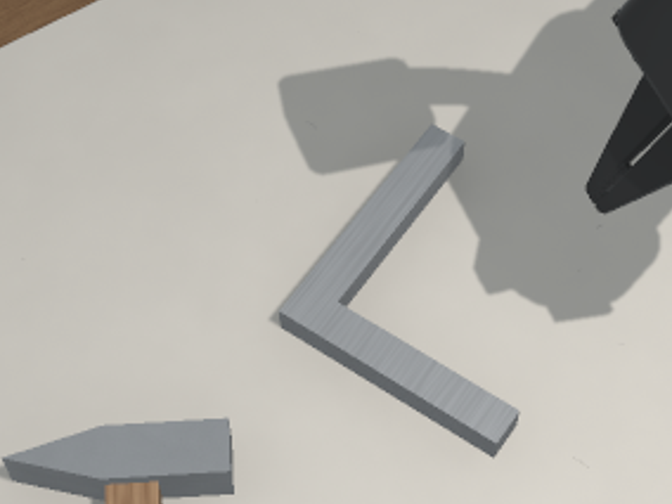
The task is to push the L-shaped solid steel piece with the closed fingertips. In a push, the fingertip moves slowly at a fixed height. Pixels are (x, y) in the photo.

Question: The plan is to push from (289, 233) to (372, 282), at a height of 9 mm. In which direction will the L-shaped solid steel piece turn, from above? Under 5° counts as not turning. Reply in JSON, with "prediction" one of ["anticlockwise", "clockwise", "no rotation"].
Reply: {"prediction": "no rotation"}

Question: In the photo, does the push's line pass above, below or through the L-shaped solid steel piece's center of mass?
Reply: Through it

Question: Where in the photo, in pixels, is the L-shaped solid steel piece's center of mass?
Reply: (391, 293)

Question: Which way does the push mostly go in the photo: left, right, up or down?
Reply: right
